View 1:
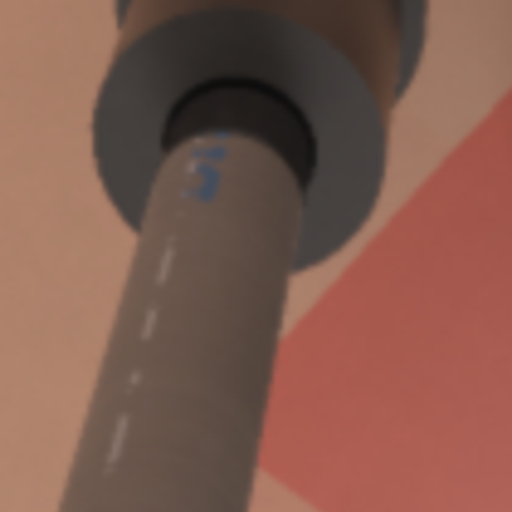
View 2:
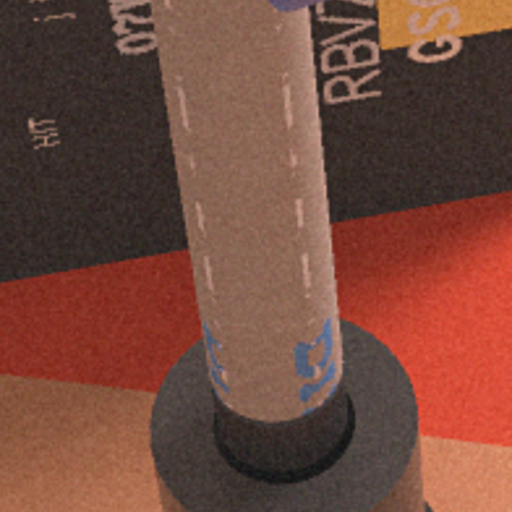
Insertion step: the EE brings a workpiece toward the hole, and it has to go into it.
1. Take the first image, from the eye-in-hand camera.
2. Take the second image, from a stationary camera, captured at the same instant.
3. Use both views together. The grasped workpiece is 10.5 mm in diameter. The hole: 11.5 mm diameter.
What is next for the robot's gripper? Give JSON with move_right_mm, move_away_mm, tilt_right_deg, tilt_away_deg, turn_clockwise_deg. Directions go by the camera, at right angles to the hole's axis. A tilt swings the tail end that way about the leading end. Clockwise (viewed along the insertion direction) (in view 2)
{"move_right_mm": 0.1, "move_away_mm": -0.1, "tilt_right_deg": 0, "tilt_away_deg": 0, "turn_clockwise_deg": 0}

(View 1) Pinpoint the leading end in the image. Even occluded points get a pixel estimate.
(240, 149)

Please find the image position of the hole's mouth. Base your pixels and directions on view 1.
(239, 149)

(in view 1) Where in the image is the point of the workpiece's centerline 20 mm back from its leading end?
(209, 282)

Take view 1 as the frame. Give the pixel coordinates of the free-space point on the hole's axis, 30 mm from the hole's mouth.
(190, 359)

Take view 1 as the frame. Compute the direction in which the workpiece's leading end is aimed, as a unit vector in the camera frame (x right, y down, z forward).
[-0.01, -0.59, 0.81]

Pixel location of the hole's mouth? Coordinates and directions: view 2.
(284, 422)

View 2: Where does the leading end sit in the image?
(283, 421)

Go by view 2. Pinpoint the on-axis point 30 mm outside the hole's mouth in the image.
(257, 207)

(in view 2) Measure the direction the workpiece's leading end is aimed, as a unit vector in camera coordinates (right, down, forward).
[-0.01, 0.62, 0.78]

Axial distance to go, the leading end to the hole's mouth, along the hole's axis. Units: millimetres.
0 mm

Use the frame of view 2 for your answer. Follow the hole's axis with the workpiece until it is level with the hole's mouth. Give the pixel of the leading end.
(283, 422)

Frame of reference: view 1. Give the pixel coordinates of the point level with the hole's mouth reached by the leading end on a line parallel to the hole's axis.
(240, 148)
